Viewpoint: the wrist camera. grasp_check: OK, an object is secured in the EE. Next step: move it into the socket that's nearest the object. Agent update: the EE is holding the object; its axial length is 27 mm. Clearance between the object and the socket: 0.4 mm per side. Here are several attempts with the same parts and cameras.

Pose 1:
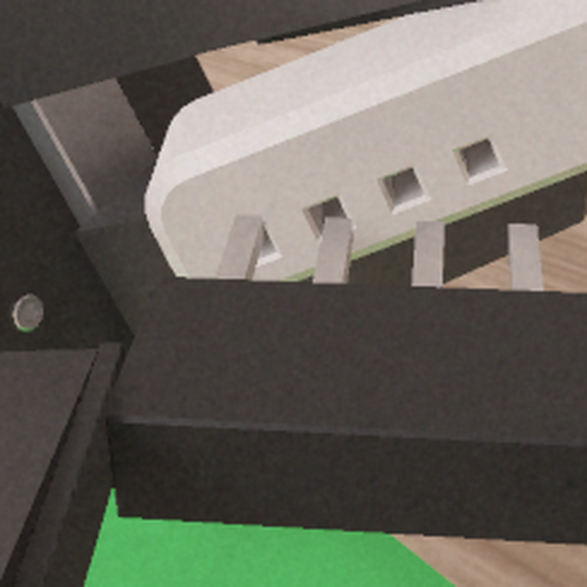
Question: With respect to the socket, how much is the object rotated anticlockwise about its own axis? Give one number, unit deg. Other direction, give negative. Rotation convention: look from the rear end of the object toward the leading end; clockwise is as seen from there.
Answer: -21
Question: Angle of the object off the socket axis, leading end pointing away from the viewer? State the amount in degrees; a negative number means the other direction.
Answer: -6
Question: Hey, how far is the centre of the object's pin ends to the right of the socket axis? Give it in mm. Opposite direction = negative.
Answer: 2
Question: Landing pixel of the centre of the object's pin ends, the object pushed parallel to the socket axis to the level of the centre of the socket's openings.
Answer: [379, 171]

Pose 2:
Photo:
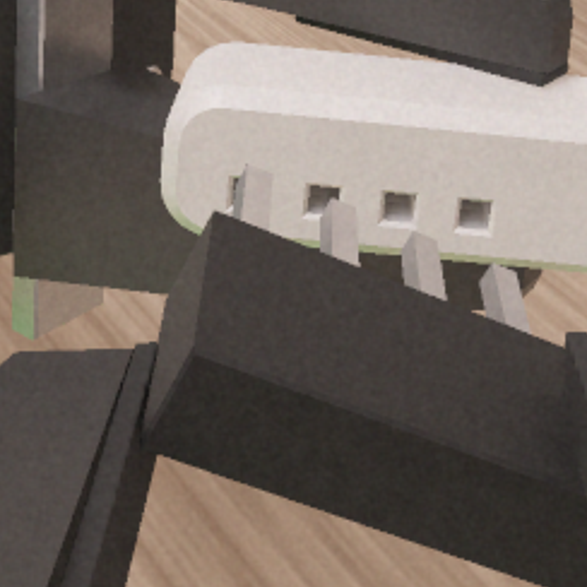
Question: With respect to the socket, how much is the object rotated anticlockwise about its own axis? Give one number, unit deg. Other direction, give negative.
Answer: -20
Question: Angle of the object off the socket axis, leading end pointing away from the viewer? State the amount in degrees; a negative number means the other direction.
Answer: -9
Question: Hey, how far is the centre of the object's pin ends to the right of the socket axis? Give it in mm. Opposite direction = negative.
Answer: 2
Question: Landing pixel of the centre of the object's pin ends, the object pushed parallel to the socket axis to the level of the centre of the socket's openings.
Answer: [373, 148]

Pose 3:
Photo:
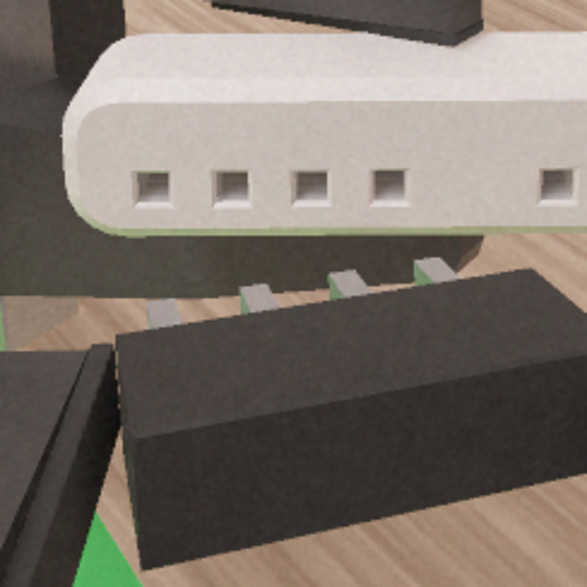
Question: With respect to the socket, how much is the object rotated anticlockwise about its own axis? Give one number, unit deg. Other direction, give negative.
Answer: 1
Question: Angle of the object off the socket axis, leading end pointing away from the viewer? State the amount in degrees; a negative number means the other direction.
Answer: 11
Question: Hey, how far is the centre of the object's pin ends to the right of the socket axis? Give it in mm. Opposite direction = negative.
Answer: 4
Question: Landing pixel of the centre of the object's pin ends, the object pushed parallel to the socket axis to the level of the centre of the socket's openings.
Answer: [304, 208]

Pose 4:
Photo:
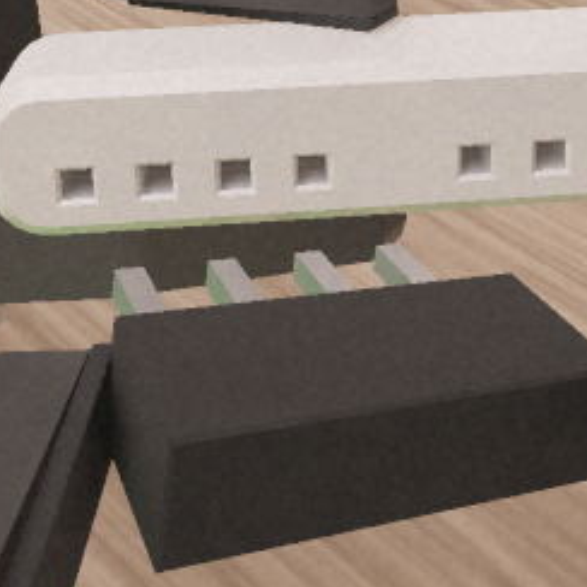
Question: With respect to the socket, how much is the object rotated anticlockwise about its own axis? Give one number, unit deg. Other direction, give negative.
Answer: -9
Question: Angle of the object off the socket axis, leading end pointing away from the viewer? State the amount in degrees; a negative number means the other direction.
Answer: 2
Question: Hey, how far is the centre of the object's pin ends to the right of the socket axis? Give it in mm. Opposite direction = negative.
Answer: 7
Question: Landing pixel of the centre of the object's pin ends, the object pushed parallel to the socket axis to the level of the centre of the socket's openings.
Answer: [261, 176]

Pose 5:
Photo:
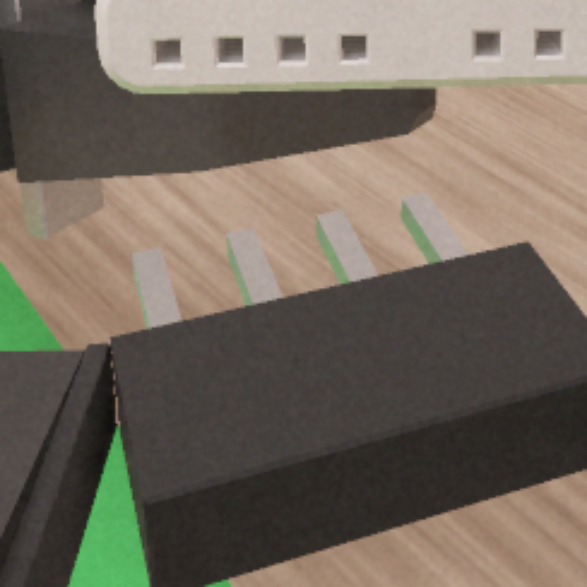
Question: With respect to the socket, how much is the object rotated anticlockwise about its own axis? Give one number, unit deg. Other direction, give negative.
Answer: 0
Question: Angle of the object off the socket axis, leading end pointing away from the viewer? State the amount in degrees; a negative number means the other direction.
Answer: -6
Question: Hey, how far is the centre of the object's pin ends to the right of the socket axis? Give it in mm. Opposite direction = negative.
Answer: 6
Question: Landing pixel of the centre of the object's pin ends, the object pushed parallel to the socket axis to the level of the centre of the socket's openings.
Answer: [305, 52]
